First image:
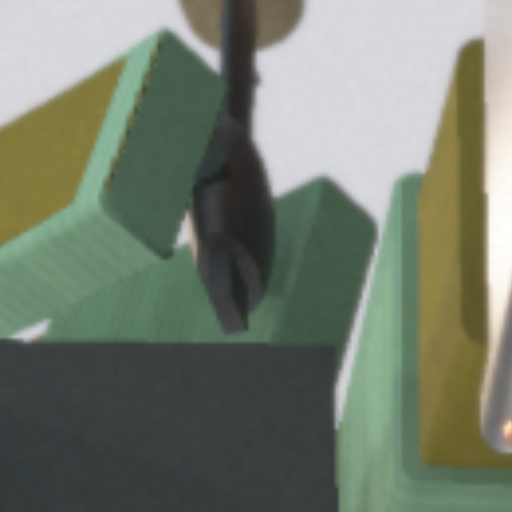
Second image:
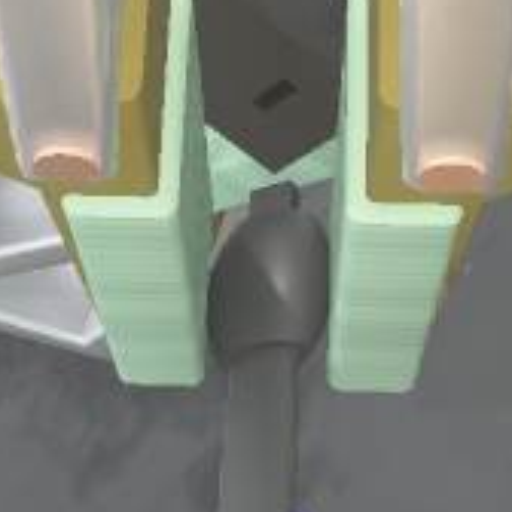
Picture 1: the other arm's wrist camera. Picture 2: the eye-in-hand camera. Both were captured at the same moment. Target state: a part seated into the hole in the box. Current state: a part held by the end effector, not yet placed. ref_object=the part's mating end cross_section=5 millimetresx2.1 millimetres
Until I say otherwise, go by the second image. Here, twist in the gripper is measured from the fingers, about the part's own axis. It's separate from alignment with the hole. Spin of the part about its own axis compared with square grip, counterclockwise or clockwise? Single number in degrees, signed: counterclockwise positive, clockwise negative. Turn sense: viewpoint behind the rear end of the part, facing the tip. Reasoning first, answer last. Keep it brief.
Across its tip, its midline runs from x=254, y=196 to x=296, y=184
Square in the fingers, that would run from x=252, y=189 to x=298, y=191
So it's rolled about 25° counterclockwise
Final answer: 25
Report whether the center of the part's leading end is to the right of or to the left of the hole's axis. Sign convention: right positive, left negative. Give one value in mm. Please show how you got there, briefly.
Tip at x=275, y=190, hole at x=275, y=95
Gap along the axis ≈ 13.6 mm
Pushed straight in, it lands at x=280, y=101
Its miss has a component of 6.1 px right
Scale that way ≈ 8.79 px/mm
Offset = 6.1 / 8.79 = 0.7 mm
Final answer: 0.7
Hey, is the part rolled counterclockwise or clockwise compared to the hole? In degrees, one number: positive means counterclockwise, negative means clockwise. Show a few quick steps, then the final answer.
Across its tip, its midline runs from x=254, y=196 to x=296, y=184
Matched to the hole, that would run from x=258, y=200 to x=292, y=180
So it's rolled about 19° clockwise
Final answer: -19
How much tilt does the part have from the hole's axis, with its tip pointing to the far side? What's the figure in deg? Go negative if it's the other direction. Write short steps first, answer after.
If it were straight, the part would be seen about 48° from end-on
It's seen about 48° from end-on
Its rear end leans 48 - 48 = 0°
Final answer: 0
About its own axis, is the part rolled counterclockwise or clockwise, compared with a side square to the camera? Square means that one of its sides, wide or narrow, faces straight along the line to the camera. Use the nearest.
Counterclockwise
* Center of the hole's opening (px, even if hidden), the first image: x=209, y=425
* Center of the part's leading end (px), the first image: x=227, y=314
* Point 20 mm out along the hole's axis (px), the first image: x=217, y=267
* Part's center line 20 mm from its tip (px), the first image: x=233, y=172
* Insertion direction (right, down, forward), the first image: [-0.06, 0.78, -0.62]
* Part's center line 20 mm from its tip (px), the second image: x=265, y=340
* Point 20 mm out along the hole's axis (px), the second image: x=266, y=230
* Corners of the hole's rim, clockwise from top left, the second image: x=251, y=100, x=284, y=78, x=299, y=90, x=265, y=112
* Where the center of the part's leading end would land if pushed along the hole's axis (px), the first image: x=222, y=424
